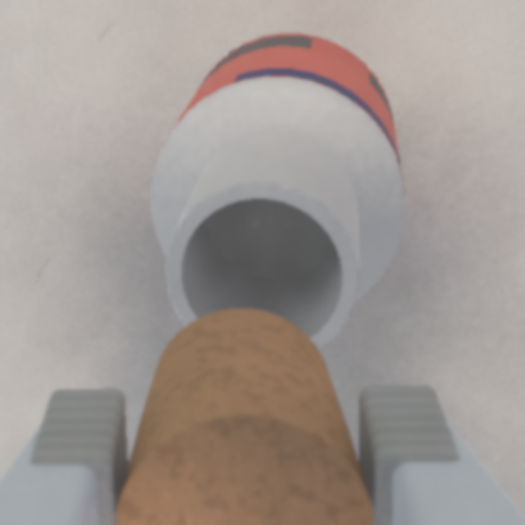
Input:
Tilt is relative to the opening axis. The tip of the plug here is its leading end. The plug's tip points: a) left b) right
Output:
a

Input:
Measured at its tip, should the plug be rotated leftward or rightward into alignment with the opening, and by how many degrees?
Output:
Rightward, 5.8°

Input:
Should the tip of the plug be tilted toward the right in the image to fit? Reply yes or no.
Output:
yes

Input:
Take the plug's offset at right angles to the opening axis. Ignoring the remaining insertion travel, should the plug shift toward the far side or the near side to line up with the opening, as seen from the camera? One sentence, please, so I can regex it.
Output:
It should shift toward the near side.

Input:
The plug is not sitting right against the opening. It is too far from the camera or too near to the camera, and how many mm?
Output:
Too far from the camera, by 2 mm.
